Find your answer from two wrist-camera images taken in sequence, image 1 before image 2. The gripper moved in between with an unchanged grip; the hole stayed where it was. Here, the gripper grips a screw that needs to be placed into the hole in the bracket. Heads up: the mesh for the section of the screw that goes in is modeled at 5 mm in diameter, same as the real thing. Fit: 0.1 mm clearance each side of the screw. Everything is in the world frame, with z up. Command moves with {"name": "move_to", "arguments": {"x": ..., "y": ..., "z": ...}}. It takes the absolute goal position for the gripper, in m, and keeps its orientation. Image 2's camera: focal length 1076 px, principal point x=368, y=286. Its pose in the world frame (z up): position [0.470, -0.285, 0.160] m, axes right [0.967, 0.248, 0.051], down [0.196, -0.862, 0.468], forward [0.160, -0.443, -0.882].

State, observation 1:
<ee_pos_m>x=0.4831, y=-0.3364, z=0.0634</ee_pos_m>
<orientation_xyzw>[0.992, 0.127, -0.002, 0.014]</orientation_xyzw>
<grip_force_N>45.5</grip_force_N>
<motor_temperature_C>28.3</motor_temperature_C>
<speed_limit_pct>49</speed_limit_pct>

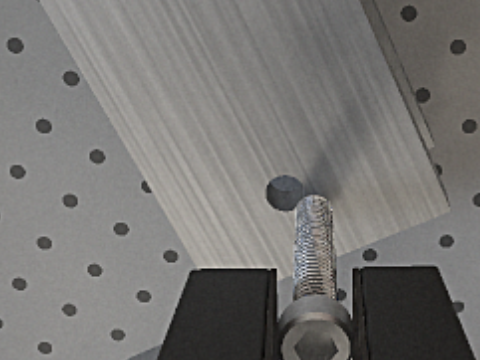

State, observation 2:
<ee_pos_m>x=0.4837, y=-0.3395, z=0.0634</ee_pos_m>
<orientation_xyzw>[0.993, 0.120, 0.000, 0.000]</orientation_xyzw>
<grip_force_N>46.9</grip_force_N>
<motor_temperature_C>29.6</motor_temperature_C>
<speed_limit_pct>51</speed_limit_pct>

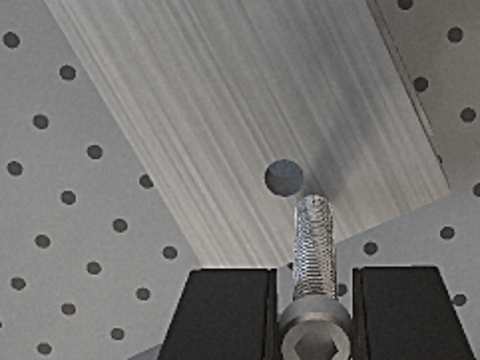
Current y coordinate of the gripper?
-0.3395 m
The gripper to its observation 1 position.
{"name": "move_to", "arguments": {"x": 0.4831, "y": -0.3364, "z": 0.0634}}
